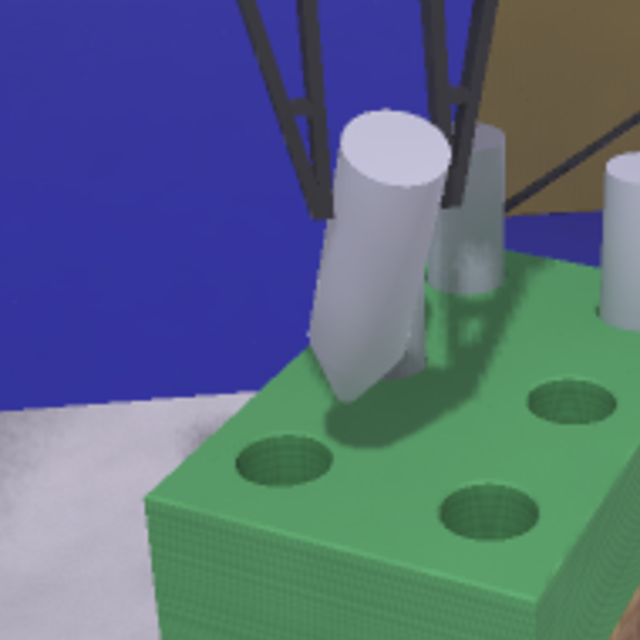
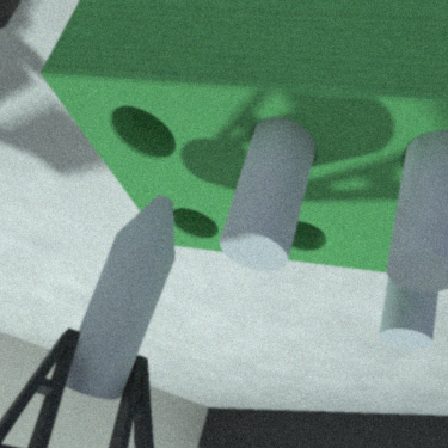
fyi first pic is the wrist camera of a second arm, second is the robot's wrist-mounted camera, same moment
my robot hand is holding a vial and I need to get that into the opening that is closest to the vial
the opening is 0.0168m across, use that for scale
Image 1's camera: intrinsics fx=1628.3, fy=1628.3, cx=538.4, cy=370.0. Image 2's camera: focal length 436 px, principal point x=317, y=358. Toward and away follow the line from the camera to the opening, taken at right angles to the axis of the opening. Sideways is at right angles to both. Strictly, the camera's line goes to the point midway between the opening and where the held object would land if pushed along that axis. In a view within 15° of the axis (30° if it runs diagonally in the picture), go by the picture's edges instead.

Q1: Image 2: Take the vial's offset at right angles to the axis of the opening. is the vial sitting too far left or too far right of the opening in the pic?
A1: too far right
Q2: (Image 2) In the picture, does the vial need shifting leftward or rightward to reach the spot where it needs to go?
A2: It needs shifting leftward.
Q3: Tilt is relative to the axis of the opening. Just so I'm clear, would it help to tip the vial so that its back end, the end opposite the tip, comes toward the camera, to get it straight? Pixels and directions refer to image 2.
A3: Yes
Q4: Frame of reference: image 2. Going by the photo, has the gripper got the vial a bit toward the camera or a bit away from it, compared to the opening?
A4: A bit away from the camera, 3.9 mm.
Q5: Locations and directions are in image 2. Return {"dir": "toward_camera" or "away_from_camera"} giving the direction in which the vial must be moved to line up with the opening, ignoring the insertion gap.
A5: {"dir": "toward_camera"}
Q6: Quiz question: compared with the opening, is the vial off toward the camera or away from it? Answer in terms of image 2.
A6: Away from it
